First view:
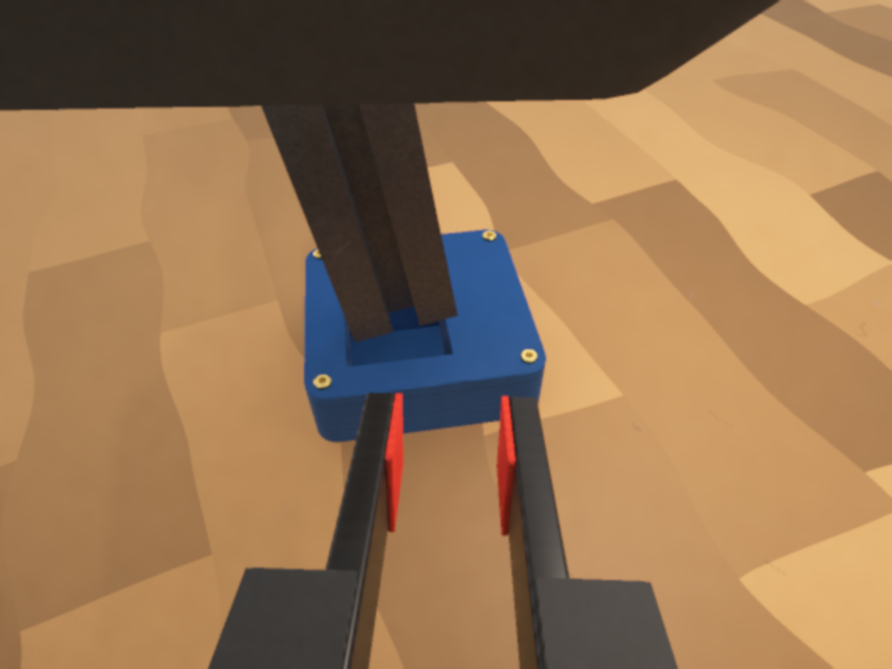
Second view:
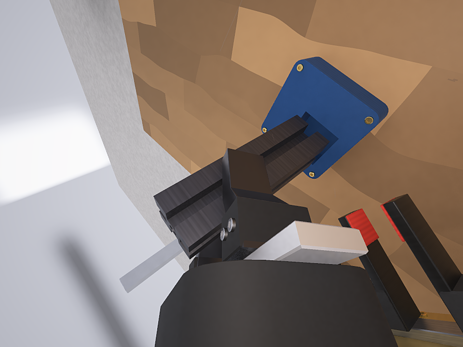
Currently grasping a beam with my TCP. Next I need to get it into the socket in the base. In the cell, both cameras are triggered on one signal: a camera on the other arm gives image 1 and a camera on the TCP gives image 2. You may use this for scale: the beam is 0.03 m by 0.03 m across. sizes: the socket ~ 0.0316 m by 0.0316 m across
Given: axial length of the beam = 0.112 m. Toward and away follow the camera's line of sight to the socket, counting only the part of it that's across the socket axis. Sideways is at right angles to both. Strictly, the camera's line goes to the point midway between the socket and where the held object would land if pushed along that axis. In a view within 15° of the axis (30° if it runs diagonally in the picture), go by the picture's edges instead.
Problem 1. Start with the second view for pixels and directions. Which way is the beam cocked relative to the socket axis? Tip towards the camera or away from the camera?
towards

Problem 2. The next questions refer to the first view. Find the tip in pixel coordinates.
(399, 295)

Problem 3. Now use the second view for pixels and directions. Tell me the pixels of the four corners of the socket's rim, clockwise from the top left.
(305, 111), (338, 138), (312, 165), (285, 139)

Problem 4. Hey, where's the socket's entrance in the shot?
(309, 139)

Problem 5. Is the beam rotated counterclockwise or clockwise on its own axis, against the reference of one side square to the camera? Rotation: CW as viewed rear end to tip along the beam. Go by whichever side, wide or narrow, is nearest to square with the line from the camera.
counterclockwise

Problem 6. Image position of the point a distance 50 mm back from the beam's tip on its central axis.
(256, 173)

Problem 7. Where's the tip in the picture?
(303, 141)

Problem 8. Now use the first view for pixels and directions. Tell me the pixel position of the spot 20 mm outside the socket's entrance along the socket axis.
(389, 274)

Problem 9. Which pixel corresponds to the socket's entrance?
(395, 322)

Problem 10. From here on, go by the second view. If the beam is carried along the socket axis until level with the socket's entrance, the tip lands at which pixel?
(310, 137)

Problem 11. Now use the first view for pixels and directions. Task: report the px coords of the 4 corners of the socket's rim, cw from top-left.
(342, 294), (438, 283), (453, 354), (346, 367)

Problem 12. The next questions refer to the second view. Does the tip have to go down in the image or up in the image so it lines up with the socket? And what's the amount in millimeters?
down, 1.0 mm

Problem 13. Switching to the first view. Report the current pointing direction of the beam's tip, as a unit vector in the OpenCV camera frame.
[0.16, 0.67, 0.72]

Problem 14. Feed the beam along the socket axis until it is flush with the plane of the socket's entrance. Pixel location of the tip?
(401, 320)

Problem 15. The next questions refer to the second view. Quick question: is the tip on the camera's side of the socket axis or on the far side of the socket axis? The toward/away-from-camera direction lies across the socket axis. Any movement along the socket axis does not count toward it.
camera's side

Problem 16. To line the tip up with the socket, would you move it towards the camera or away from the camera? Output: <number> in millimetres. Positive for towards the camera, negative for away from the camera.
-1.9

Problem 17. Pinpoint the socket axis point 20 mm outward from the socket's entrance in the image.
(296, 148)

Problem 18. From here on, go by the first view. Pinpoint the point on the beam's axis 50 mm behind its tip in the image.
(354, 141)

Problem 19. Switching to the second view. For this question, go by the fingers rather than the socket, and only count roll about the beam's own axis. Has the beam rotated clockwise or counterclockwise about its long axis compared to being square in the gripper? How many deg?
counterclockwise, 2°
